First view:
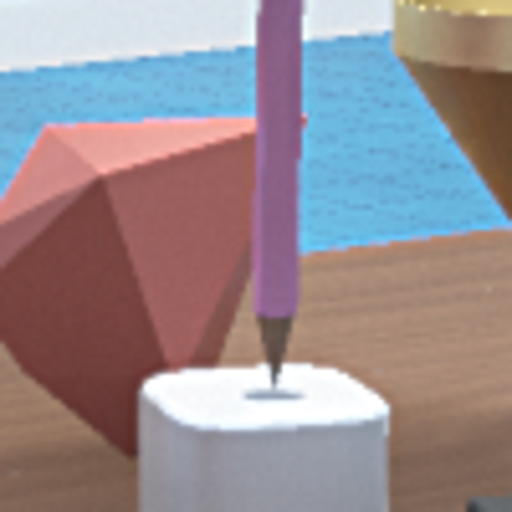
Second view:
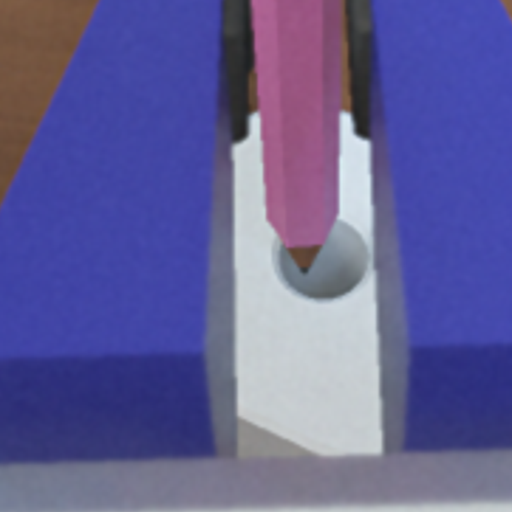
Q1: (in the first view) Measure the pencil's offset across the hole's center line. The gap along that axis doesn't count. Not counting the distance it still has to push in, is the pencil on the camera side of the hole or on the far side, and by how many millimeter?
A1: On the far side, 3 mm.
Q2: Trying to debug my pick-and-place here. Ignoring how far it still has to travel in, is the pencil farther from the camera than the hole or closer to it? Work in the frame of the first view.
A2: Farther
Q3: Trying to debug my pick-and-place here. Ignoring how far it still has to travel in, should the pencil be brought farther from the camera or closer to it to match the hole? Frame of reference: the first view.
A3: Closer
